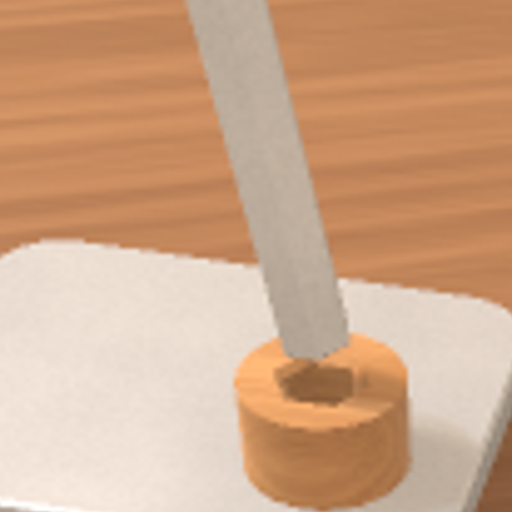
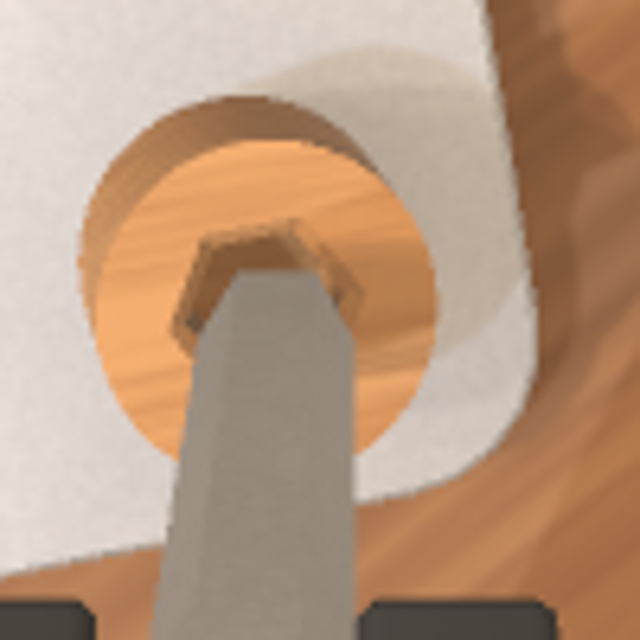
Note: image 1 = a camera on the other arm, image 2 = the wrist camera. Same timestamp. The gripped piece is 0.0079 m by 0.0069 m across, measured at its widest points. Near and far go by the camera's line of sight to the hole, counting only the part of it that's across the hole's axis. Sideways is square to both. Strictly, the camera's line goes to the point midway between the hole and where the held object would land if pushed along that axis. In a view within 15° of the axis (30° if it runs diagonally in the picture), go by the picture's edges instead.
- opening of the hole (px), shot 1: (321, 378)
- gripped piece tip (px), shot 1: (317, 343)
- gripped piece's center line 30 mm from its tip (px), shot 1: (244, 69)
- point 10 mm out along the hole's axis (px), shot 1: (315, 296)
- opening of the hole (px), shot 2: (267, 312)
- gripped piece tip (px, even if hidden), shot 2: (277, 337)
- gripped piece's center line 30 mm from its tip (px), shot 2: (258, 559)
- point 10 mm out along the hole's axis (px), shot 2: (296, 370)
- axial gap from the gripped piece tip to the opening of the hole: 4.3 mm
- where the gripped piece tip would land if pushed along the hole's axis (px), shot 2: (264, 313)
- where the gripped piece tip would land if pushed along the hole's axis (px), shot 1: (320, 378)
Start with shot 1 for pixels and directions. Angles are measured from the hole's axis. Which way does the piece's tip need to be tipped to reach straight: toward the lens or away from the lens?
Away from the lens, by 4°.
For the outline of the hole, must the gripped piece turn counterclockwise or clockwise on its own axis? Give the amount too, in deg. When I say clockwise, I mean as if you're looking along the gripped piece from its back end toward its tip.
counterclockwise, 10 degrees
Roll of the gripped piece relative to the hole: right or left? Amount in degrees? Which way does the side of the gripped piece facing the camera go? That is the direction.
left, 10 degrees
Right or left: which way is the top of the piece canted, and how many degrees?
Left, 9 degrees
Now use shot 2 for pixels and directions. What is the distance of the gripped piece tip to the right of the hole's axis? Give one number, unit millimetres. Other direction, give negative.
-0.1
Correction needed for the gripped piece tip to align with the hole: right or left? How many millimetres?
right, 0.1 mm
